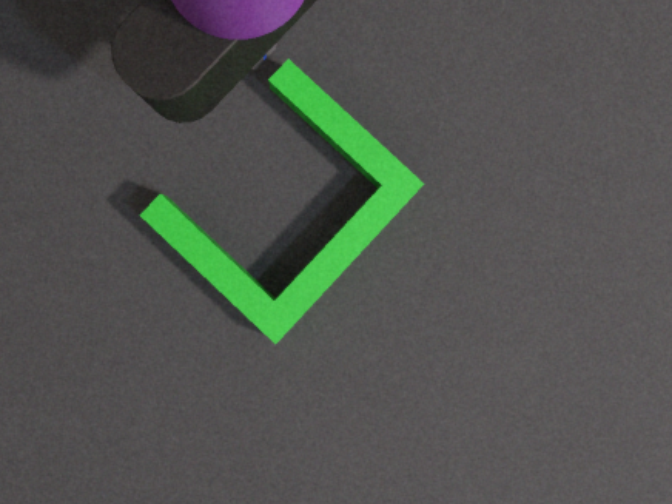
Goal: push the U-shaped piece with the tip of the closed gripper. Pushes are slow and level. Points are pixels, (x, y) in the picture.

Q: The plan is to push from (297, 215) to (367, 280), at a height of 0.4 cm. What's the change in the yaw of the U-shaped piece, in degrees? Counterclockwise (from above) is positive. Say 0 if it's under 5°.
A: 0
